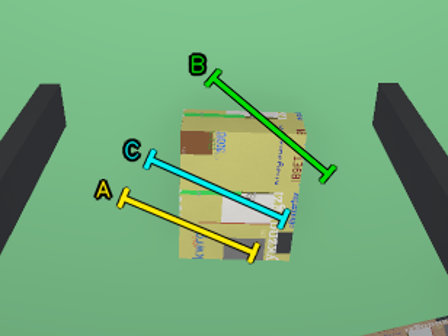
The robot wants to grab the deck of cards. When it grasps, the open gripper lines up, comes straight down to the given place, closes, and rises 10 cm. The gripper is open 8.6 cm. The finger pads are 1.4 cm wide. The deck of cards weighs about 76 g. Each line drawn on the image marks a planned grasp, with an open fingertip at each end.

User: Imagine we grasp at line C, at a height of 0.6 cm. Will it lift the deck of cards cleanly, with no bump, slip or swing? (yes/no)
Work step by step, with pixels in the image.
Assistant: Open fingertips: (149, 159) and (283, 218)
Way in: a finger hits the deck of cards at (287, 245).
Answer: no
